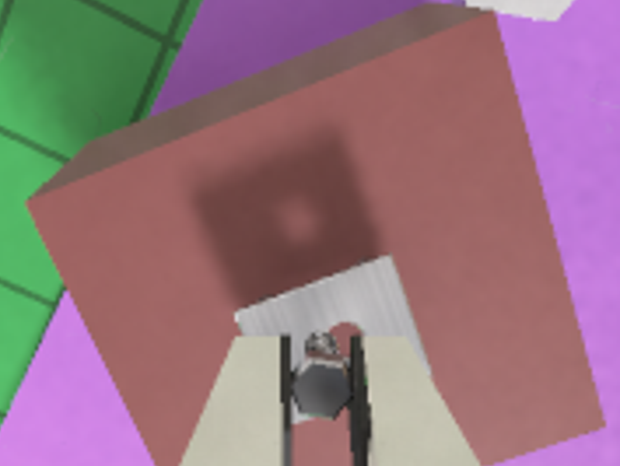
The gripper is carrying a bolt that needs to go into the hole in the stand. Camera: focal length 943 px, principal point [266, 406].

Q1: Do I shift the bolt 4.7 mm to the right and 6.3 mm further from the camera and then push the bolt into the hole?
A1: Not yet. Swing the bolt's back end 6 deg further from the camera, pivoting on its leading end. Then make that move, and slide it straight in.
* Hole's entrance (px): [345, 341]
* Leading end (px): [321, 345]
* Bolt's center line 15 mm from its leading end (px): [321, 369]
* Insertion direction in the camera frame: [0.00, -0.41, 0.91]
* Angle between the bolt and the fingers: 27 deg
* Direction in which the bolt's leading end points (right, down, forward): [0.05, -0.32, 0.95]
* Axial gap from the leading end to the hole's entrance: 16.6 mm
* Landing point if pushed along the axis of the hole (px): [316, 316]
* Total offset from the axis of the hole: 7.9 mm
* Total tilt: 7 deg
